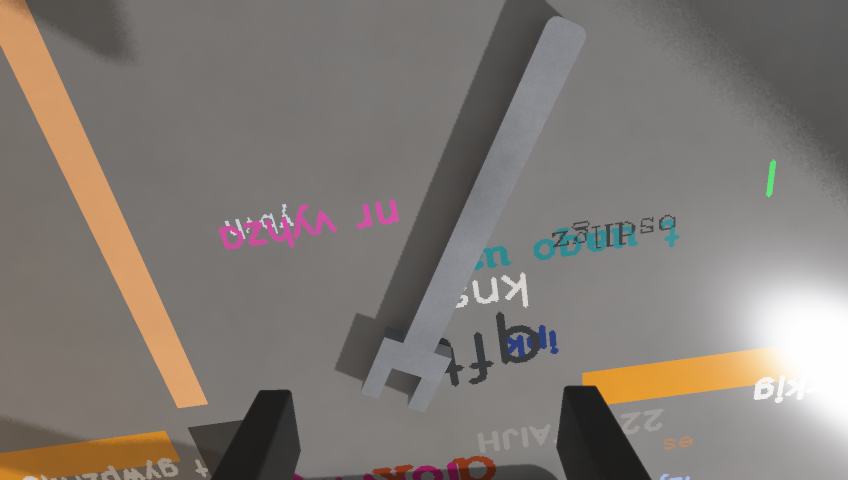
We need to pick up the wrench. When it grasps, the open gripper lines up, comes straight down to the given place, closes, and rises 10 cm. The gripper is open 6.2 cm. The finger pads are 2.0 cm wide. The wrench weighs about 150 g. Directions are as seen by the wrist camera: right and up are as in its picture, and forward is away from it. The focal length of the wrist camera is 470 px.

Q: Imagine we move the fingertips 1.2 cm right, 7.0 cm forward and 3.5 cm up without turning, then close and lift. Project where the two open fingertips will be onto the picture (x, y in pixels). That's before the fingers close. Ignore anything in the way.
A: [376, 261] and [538, 258]

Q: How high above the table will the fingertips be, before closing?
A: 0.5 cm

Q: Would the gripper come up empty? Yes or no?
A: No

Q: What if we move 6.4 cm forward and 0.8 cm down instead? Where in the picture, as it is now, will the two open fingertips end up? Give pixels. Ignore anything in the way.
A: [343, 378] and [510, 376]

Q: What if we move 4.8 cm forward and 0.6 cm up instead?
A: [335, 350] and [518, 347]

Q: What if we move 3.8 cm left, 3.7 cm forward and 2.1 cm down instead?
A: [206, 442] and [403, 439]

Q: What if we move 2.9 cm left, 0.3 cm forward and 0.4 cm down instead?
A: [181, 434] and [437, 431]

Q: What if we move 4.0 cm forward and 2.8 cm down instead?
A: [330, 459] and [523, 457]

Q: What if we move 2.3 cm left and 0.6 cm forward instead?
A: [210, 413] and [460, 409]

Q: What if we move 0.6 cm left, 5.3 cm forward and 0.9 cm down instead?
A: [321, 388] and [499, 385]

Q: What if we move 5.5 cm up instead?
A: [296, 187] and [559, 183]
